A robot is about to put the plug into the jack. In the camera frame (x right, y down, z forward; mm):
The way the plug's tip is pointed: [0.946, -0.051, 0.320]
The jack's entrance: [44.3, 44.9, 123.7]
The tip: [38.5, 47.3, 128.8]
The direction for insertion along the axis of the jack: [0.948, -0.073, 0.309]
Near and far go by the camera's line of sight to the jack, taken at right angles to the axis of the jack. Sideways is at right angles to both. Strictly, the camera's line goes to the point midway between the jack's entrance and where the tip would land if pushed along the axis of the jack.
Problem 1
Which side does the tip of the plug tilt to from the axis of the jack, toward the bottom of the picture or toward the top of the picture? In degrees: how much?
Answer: 1° down
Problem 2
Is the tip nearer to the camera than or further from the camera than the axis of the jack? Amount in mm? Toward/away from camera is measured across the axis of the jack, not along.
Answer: 7 mm further
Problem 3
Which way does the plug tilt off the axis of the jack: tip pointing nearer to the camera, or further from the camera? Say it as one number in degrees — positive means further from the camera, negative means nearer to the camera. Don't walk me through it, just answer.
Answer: 1
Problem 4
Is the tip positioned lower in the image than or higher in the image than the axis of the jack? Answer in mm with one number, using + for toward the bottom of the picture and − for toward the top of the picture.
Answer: -1
